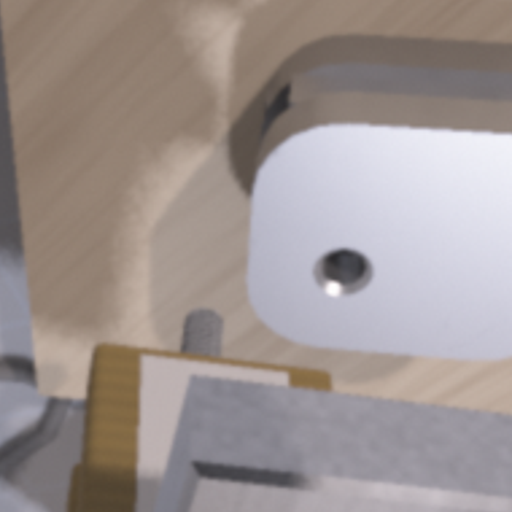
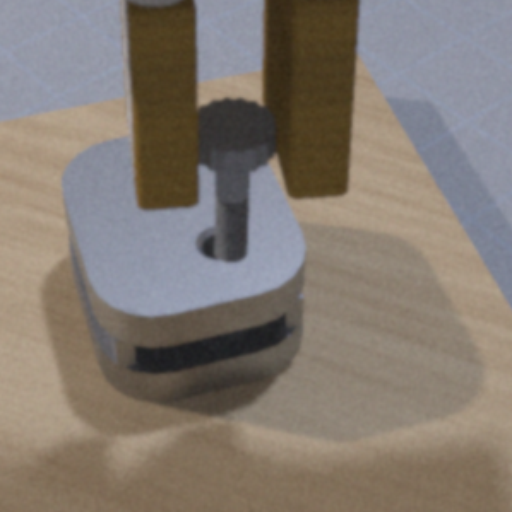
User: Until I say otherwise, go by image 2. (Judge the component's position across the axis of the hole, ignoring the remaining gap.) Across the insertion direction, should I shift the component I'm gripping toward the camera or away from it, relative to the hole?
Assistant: I should shift it away from the camera.

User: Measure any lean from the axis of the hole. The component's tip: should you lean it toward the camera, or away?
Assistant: away

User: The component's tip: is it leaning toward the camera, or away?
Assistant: toward

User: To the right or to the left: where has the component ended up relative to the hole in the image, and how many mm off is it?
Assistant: To the right, 2 mm
